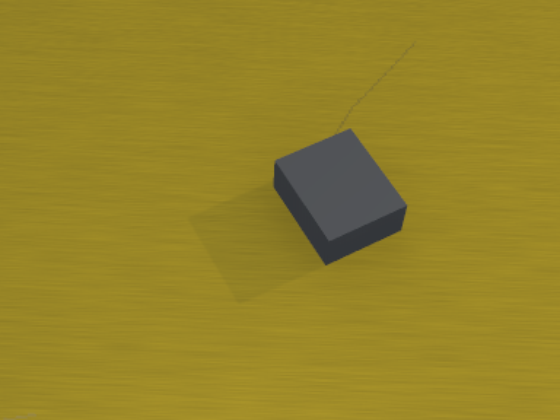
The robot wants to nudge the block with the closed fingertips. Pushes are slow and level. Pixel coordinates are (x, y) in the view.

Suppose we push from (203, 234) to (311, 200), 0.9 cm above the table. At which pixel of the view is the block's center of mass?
(338, 195)

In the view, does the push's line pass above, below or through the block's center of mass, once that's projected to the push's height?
Through it

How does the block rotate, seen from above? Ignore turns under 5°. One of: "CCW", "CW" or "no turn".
no turn
